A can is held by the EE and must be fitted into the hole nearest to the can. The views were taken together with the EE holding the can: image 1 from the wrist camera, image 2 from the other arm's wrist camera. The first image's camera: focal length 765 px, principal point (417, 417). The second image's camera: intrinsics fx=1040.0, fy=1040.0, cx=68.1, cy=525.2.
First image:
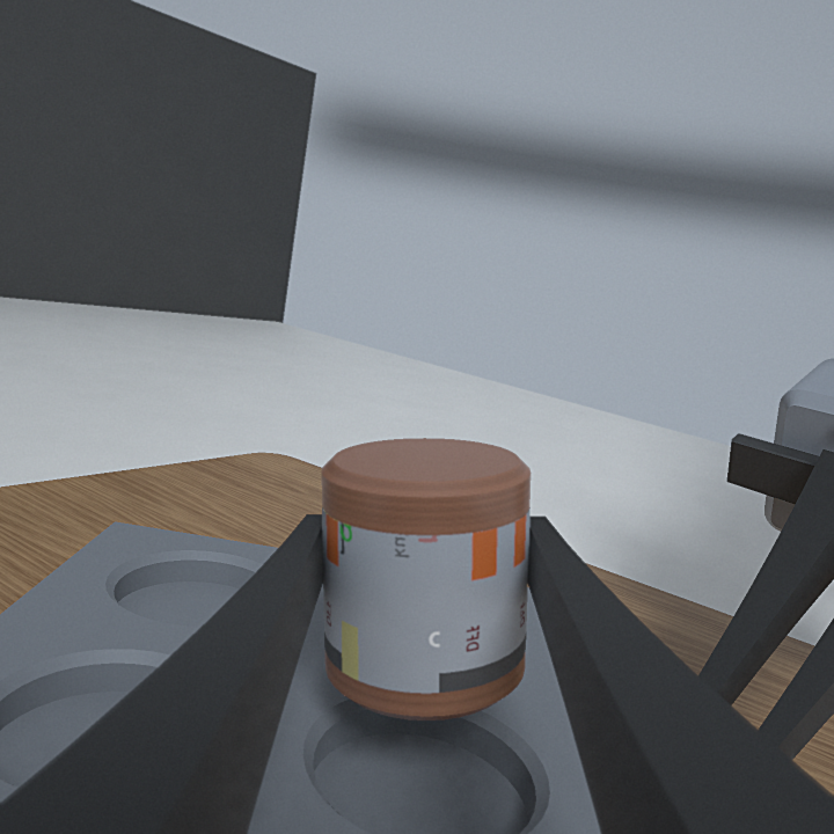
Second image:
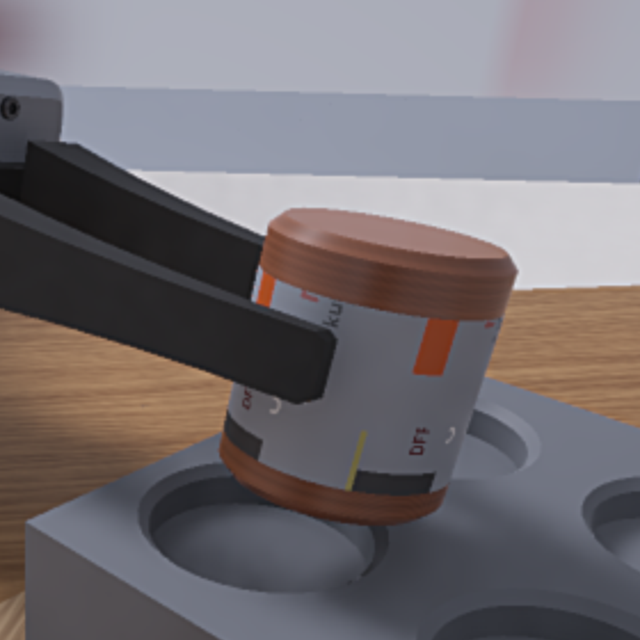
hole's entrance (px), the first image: (426, 760)
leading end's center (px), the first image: (424, 670)
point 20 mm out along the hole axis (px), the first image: (446, 657)
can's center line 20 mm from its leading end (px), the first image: (425, 569)
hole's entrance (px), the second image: (261, 520)
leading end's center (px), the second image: (326, 481)
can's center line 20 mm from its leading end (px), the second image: (357, 365)
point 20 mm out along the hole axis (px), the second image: (275, 418)
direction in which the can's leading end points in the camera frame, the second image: [-0.14, 0.89, 0.43]
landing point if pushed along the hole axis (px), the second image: (315, 539)
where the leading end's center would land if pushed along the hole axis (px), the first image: (414, 725)

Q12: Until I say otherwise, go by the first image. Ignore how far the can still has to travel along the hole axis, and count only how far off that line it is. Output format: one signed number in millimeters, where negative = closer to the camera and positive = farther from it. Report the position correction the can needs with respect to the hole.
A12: -9.7

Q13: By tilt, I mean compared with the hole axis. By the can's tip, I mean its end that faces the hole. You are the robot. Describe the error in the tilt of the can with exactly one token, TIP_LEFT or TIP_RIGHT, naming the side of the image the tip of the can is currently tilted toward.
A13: TIP_RIGHT

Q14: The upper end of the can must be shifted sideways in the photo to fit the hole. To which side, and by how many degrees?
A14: Right, 9°

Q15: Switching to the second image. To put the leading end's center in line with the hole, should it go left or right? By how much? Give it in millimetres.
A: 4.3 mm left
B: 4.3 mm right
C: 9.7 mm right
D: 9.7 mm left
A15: D

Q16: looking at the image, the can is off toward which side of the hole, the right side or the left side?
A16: the right side
